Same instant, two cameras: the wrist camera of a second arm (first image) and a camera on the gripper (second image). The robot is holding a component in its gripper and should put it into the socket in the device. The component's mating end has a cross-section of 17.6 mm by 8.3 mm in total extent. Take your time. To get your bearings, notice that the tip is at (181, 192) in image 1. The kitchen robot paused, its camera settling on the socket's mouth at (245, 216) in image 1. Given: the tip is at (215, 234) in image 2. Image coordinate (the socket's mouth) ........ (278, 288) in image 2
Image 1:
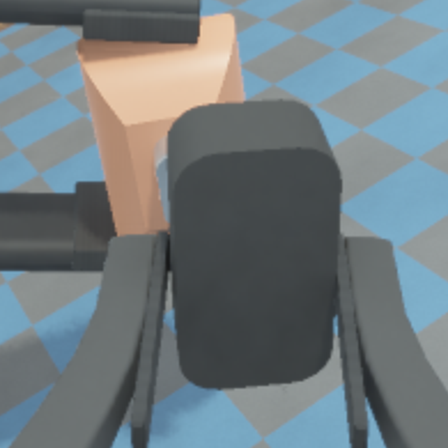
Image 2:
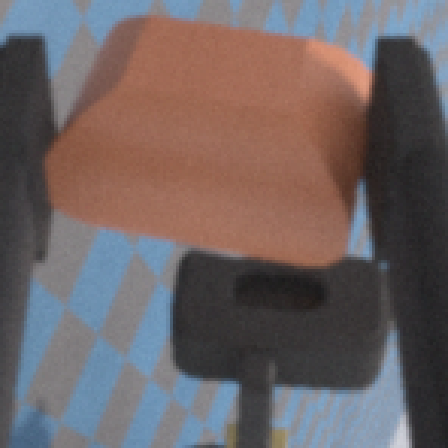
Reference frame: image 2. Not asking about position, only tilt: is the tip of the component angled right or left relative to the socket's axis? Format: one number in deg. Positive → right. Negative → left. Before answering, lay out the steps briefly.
Tip at (215, 234)
30 mm back along its center line: (216, 104)
If it were straight, that would be at (215, 104)
The difference has a component of 0.4 px right
At about 6.78 px/mm, that's 0.4 / 6.78 = 0.1 mm
Its tail end leans asin(0.1 / 30) = 0° that way
=> 0
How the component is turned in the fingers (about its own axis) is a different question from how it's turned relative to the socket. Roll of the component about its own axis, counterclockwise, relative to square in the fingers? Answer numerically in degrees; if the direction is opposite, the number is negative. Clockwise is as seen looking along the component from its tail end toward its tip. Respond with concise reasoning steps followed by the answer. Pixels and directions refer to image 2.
Across its tip, its midline runs from (167, 226) to (263, 243)
Square in the fingers, that would run from (165, 234) to (264, 234)
So it's rolled about 13° clockwise
=> -13
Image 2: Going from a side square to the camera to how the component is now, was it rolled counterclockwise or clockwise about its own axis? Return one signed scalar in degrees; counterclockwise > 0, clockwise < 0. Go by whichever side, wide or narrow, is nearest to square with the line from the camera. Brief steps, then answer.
Across its tip, its midline runs from (167, 226) to (263, 243)
Square to the camera, that would run from (165, 234) to (264, 235)
So it's rolled about 13° clockwise
=> -13
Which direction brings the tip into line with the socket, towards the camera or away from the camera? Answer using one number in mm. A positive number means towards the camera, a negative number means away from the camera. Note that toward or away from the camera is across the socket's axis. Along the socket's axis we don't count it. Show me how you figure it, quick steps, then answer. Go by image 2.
Image 2: tip at (215, 234), socket at (278, 288)
Image 1: tip at (181, 192), socket at (245, 216)
Let g be the gap along the axis, d the offset away from image 2's camera, and s the offset to the right in image 2
s ≈ -11.7 mm
In image 2 it looks 8.2 mm out along the axis: 0.6 g + 0.8 d + 0.04 s = 8.2
In image 1 it looks 7.0 mm out along the axis: 0.59 g - 0.2 d + 0.78 s = 7.0
Solving: g = 24.7 mm, d = -7.7 mm
=> -7.7
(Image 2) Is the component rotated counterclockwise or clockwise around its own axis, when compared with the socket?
clockwise
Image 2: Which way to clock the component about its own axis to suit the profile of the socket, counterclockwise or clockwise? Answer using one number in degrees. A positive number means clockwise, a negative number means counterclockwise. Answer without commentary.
-7
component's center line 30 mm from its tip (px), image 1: (170, 113)
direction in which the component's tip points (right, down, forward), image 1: [0.13, 0.44, -0.89]
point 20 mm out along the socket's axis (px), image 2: (284, 221)
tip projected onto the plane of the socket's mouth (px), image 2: (214, 319)
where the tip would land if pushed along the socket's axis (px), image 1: (194, 277)
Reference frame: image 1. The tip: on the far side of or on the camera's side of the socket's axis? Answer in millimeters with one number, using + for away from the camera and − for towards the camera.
10.0
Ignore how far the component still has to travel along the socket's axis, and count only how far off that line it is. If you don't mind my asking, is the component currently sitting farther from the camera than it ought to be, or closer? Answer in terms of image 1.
farther
